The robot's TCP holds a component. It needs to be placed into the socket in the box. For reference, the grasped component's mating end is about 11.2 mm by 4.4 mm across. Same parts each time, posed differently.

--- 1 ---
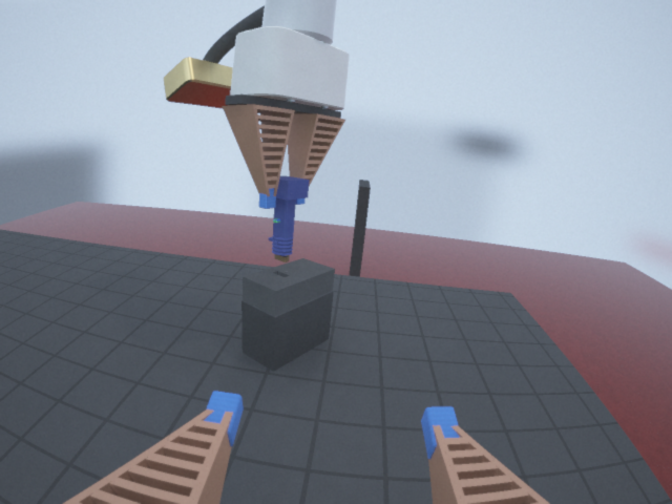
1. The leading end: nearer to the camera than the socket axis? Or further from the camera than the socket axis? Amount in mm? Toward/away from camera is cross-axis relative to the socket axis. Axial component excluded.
0.0 mm
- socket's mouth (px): (280,274)

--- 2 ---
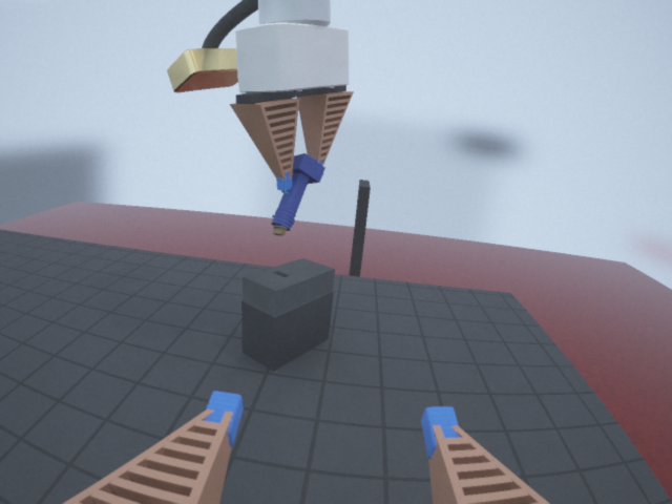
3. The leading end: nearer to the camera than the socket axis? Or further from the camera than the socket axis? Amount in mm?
0.2 mm nearer
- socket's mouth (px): (280,274)

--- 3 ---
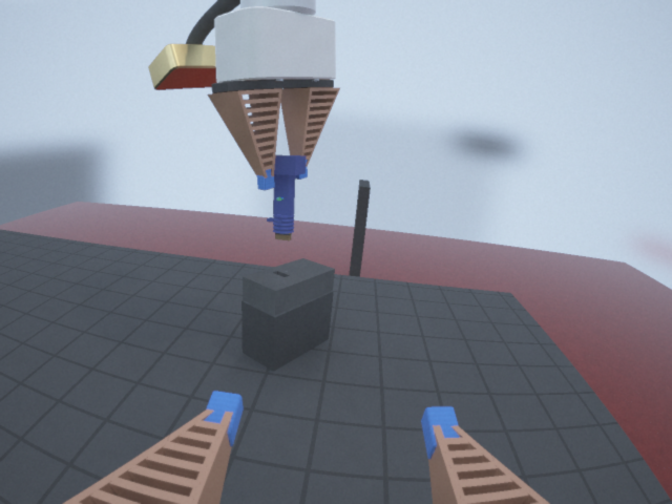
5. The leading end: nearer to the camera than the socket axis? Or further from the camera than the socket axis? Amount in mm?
0.4 mm nearer
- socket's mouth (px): (280,274)

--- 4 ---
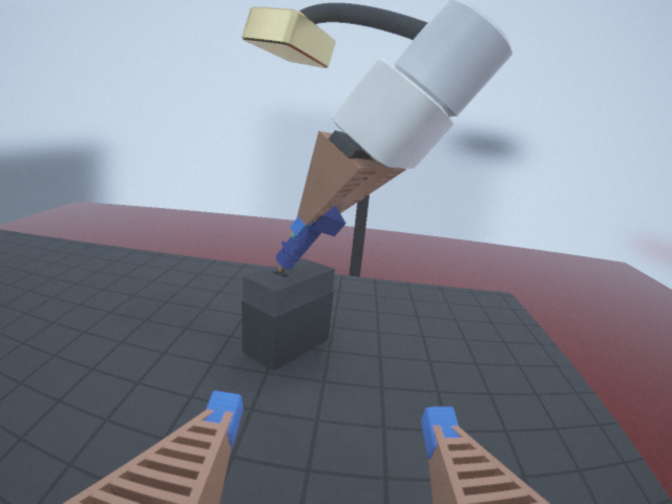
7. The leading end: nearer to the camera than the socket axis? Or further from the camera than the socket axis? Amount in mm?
1.2 mm nearer
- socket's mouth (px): (280,274)

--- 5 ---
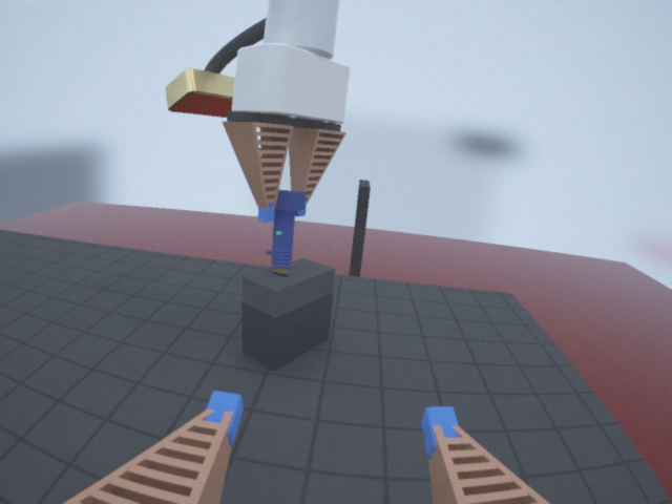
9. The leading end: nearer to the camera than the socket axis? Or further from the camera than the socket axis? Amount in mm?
0.1 mm further
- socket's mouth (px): (280,274)

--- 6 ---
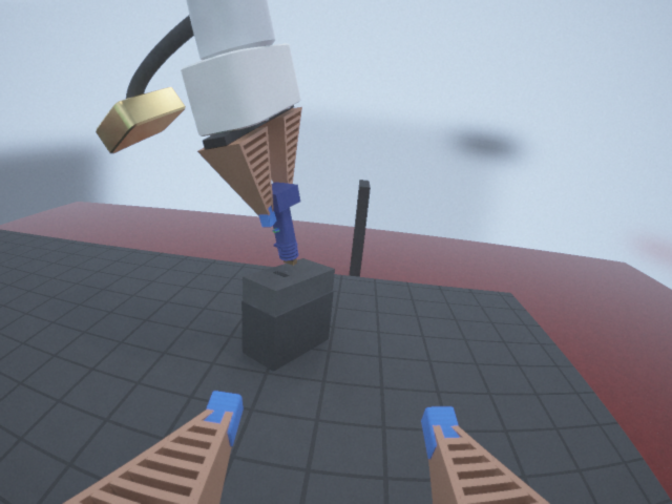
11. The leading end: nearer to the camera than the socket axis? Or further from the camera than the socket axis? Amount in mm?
9.1 mm further
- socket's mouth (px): (280,274)

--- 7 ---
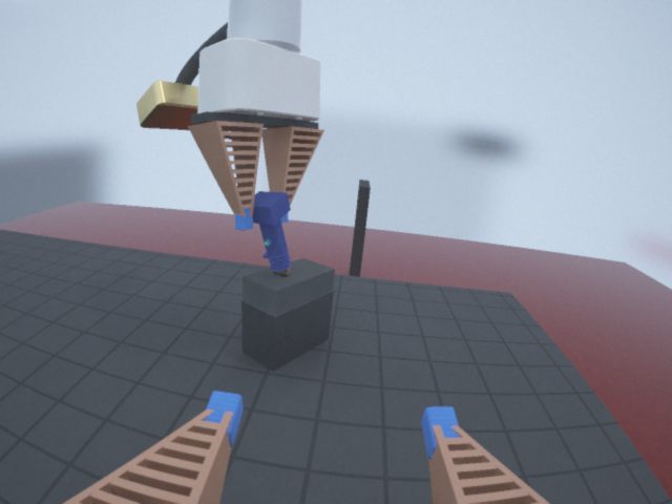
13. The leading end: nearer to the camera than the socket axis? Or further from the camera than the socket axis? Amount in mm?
1.2 mm nearer
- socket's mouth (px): (280,274)

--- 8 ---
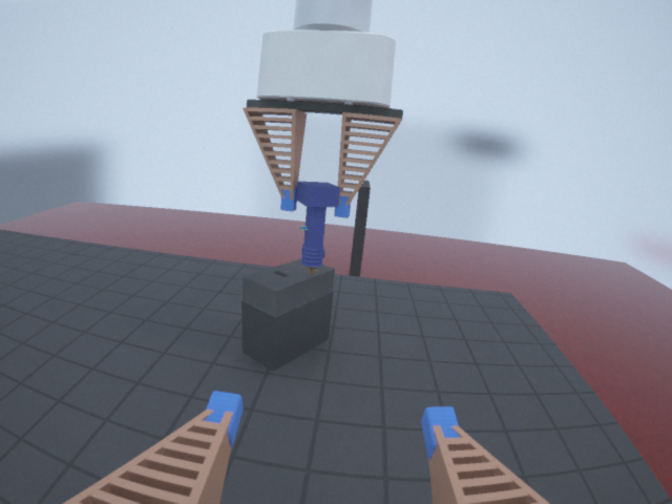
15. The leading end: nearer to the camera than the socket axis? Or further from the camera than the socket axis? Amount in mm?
19.0 mm nearer
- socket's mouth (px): (280,274)
